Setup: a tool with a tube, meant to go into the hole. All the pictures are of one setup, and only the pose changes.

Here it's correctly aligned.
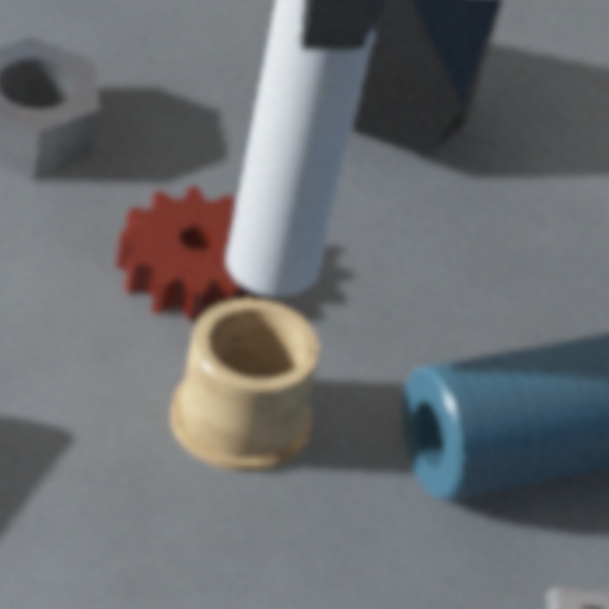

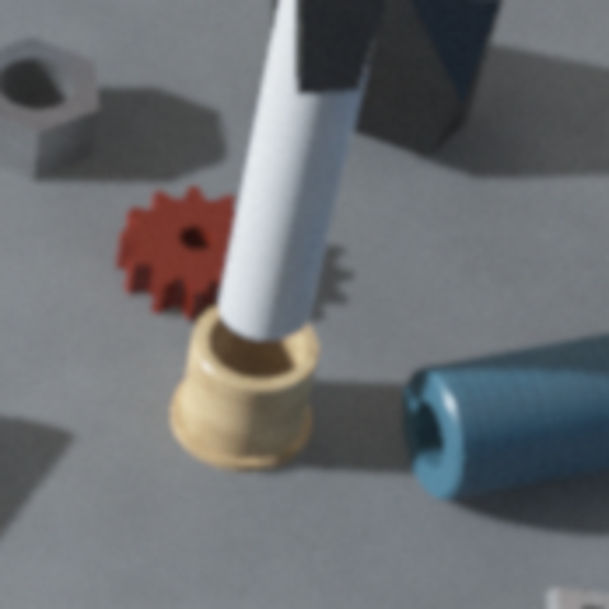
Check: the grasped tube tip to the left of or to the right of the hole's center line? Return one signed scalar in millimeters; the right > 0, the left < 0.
0.2

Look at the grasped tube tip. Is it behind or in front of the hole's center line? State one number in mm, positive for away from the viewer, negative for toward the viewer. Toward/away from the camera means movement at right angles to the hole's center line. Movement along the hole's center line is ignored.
0.1

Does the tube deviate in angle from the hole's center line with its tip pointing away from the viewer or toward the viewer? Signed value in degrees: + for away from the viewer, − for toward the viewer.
-3

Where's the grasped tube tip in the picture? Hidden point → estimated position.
(264, 309)

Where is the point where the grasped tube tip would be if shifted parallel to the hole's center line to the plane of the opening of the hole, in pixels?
(257, 343)

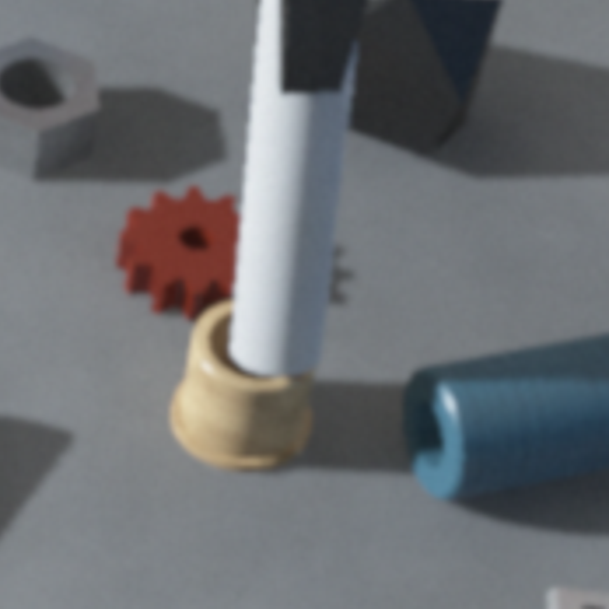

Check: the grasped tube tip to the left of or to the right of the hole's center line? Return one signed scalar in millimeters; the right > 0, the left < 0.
4.8

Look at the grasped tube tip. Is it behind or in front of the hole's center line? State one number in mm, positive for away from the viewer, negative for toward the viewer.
-6.7

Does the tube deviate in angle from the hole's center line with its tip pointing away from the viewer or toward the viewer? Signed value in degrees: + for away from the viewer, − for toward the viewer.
-12

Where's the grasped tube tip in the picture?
(276, 351)

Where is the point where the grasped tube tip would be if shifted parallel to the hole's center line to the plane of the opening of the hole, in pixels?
(273, 367)

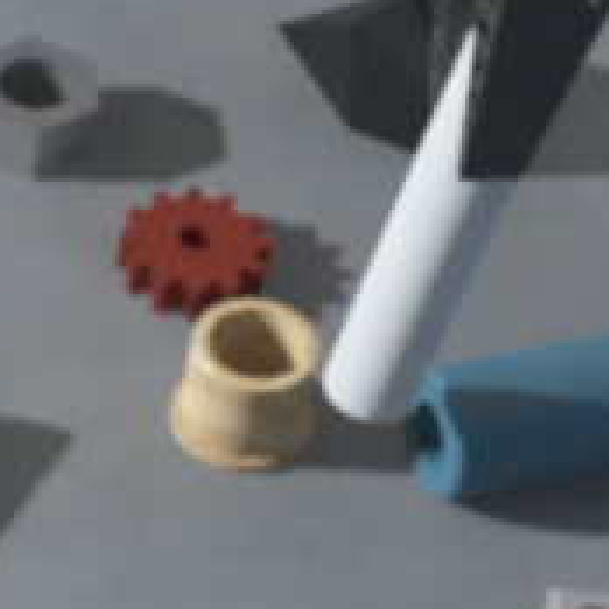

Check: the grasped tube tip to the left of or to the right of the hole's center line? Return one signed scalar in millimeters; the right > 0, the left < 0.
27.0

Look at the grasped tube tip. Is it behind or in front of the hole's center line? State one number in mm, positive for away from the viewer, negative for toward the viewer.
-20.0

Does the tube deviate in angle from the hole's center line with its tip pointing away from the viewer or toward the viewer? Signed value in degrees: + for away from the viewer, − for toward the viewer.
-4

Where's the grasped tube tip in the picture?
(369, 389)

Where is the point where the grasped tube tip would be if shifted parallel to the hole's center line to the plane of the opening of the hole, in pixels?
(358, 429)

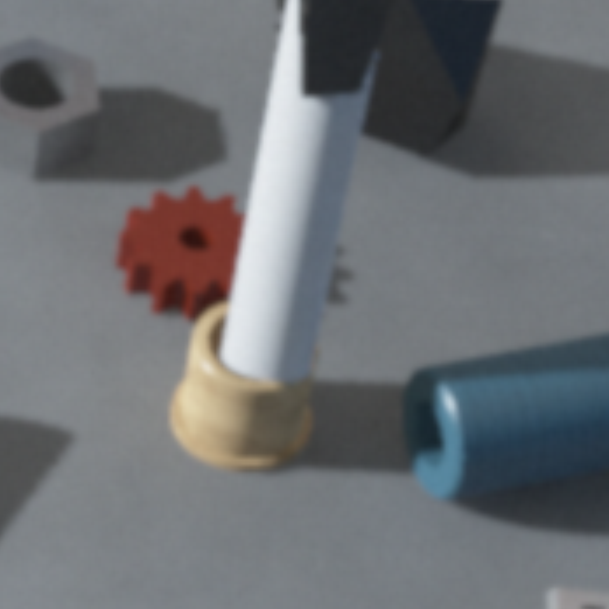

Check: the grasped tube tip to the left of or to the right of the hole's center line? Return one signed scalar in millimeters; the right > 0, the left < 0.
3.0

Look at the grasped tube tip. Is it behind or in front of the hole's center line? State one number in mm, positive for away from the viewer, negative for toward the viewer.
-9.7

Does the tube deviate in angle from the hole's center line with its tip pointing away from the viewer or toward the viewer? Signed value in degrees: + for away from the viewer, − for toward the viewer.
-22

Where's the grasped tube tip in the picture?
(266, 361)

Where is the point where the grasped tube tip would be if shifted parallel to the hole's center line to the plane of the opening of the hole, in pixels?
(263, 375)

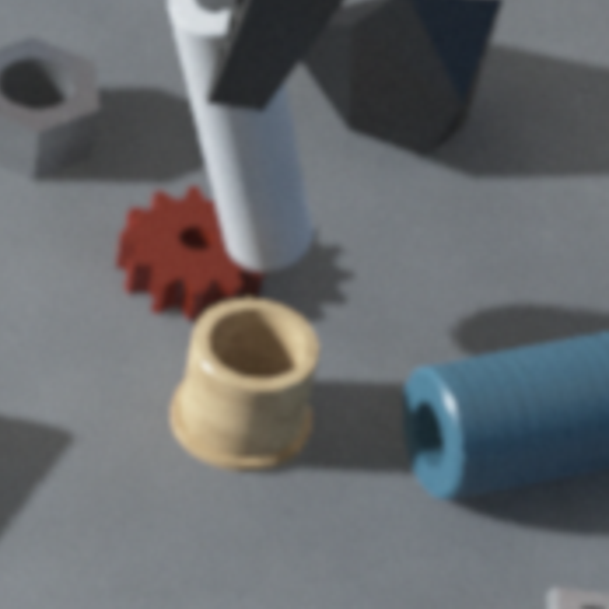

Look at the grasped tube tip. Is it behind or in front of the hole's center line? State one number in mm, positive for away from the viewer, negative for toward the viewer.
33.0

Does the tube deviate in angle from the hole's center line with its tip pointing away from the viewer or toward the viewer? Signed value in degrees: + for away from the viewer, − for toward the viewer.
17

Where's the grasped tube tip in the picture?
(269, 233)

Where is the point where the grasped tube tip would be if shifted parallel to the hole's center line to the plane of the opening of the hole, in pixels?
(266, 245)

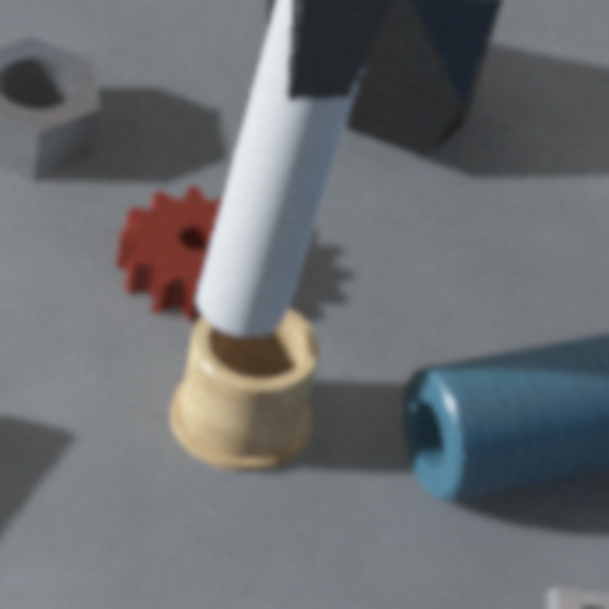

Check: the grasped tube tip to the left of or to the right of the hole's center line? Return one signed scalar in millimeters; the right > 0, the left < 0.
-5.0

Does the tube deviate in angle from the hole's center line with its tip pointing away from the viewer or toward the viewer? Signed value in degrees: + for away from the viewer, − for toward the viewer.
-1

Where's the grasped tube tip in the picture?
(242, 304)

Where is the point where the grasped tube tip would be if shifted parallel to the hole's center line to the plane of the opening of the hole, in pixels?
(235, 340)

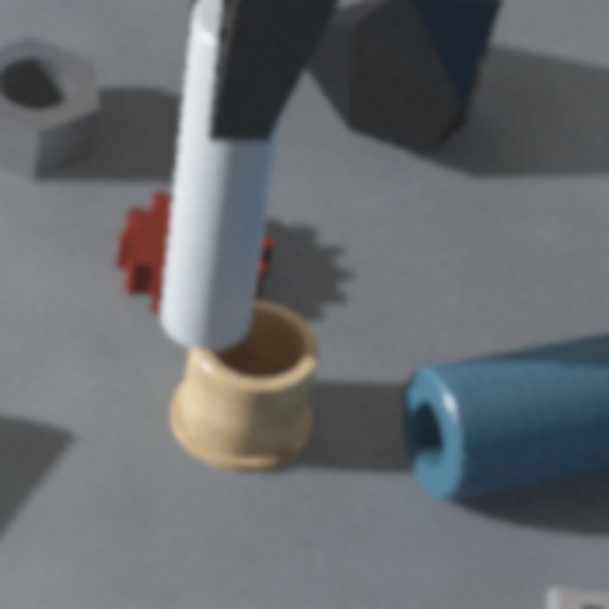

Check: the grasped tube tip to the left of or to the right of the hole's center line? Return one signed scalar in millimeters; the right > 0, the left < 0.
-12.7

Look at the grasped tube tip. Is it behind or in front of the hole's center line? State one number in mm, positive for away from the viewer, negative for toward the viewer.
4.6

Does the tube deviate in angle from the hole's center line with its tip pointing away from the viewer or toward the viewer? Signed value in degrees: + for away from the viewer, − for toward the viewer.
5

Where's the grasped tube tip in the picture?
(206, 316)

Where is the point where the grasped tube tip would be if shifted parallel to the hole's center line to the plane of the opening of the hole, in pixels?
(205, 320)
